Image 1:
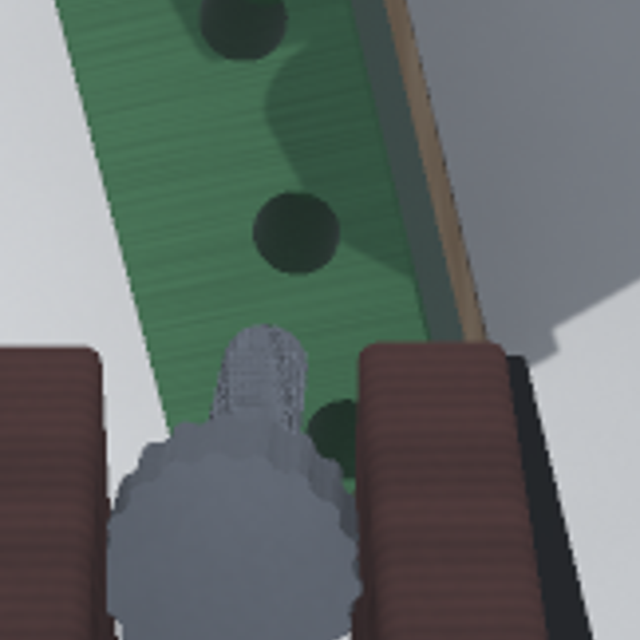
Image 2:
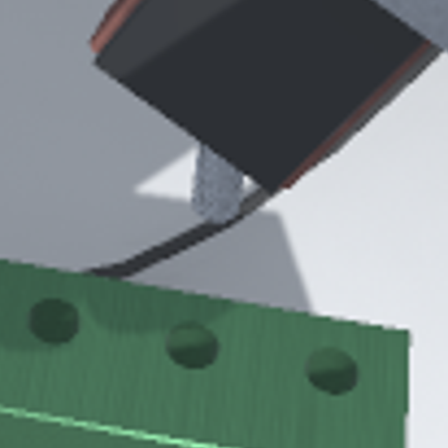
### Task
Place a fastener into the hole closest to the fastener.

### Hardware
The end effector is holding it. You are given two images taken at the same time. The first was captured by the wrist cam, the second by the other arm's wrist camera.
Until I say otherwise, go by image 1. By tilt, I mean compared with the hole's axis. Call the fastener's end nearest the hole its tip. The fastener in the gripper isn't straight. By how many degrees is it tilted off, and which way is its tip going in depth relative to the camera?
2°, tip away from the camera

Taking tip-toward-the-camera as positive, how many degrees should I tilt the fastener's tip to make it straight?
2 degrees

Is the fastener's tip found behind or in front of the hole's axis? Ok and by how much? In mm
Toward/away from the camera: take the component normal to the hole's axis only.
0 mm

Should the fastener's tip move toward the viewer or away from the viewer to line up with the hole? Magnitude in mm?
0 mm
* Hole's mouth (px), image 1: (296, 233)
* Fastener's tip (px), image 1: (265, 364)
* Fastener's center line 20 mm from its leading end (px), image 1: (245, 477)
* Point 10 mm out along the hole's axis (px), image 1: (286, 275)
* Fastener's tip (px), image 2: (215, 204)
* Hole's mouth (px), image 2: (192, 345)
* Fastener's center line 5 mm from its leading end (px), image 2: (219, 175)
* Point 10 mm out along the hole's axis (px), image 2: (200, 297)
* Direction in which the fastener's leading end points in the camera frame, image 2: [-0.02, 0.80, 0.60]
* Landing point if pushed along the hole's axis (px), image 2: (191, 345)
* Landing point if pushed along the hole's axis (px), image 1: (296, 232)
